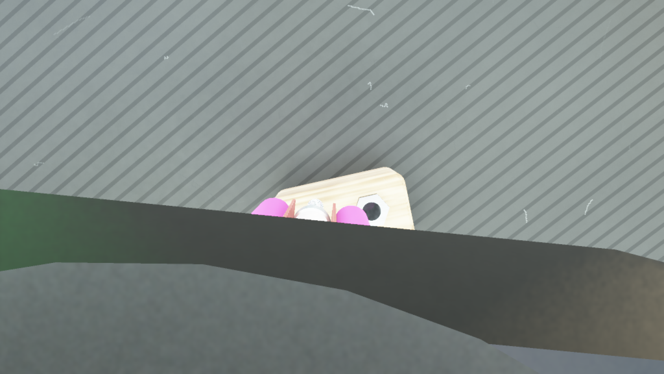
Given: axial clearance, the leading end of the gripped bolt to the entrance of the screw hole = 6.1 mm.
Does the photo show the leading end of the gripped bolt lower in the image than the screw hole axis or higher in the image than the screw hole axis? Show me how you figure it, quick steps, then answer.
Tip at [315, 206], screw hole at [371, 211]
Gap along the axis ≈ 6.1 mm
Pushed straight in, it lands at [315, 204]
Its miss has a component of 7.1 px up in the image
Scale that way ≈ 1.99 px/mm
Offset = 7.1 / 1.99 = 3.6 mm
Final answer: Higher
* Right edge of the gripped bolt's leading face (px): [323, 206]
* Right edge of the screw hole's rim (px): [381, 211]
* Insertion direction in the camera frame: [-0.02, -0.13, 0.99]
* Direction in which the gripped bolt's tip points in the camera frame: [0.00, -0.13, 0.99]
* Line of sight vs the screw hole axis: 12°
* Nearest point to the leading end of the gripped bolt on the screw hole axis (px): [372, 213]
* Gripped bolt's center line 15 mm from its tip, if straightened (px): [314, 212]
